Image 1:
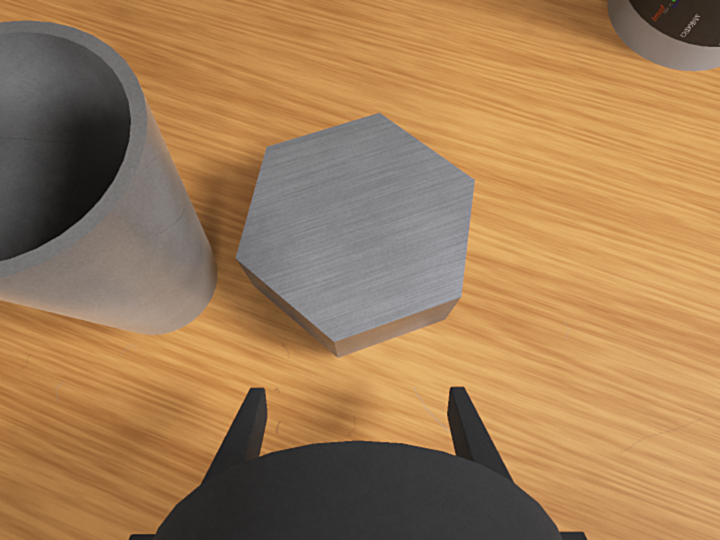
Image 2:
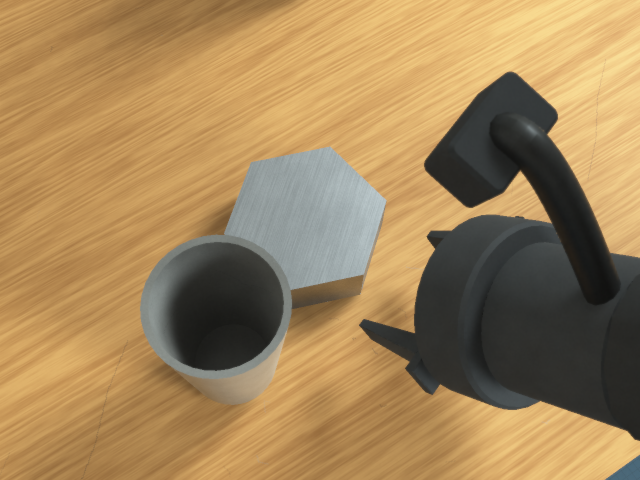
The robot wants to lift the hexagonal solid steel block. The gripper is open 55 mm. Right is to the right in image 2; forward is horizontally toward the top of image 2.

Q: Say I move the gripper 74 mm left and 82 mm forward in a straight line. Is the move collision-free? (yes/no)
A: no
